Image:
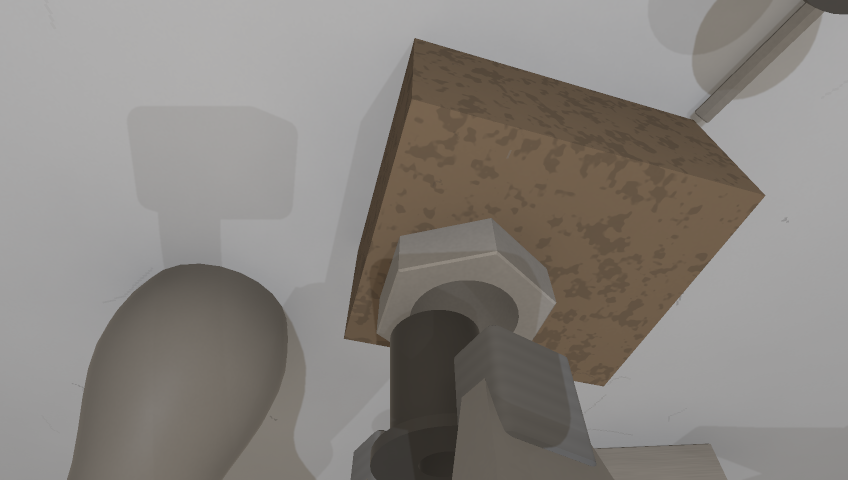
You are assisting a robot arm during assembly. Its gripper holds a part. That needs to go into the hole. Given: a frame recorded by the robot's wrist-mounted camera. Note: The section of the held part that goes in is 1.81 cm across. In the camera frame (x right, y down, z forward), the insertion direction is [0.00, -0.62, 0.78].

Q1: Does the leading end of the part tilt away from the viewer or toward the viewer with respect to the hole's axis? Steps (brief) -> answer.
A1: If it were straight, the part would be seen about 50° from end-on
It's seen about 52° from end-on
Its back end leans 52 - 50 = 2° away from the viewer, so its leading end points toward the viewer
So: toward
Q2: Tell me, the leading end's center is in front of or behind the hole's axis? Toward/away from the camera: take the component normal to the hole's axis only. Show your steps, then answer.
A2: Leading end at [435, 340], hole at [464, 320]
Gap along the axis ≈ 1.6 mm
Pushed straight in, it lands at [435, 333]
Its miss has a component of 12.4 px away from the viewer
Scale that way ≈ 3.37 px/mm
Offset = 12.4 / 3.37 = 3.7 mm
So: behind
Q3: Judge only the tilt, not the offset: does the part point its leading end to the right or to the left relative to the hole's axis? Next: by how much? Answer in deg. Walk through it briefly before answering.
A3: Leading end at [435, 340]
20 mm back along its center line: [443, 434]
If it were straight, that would be at [437, 432]
The difference has a component of 5.7 px to the right
At about 5.91 px/mm, that's 5.7 / 5.91 = 1.0 mm
Its back end leans asin(1.0 / 20) = 3° that way, so its leading end points to the left
So: 3 deg left
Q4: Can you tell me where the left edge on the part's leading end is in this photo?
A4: [390, 343]
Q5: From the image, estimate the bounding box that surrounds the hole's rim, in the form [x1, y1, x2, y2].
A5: [410, 280, 518, 354]
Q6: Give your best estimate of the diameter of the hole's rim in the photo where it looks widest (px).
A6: 109
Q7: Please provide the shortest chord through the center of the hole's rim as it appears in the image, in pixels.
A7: 74
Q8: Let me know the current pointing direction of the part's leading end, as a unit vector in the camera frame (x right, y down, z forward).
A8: [-0.05, -0.65, 0.76]
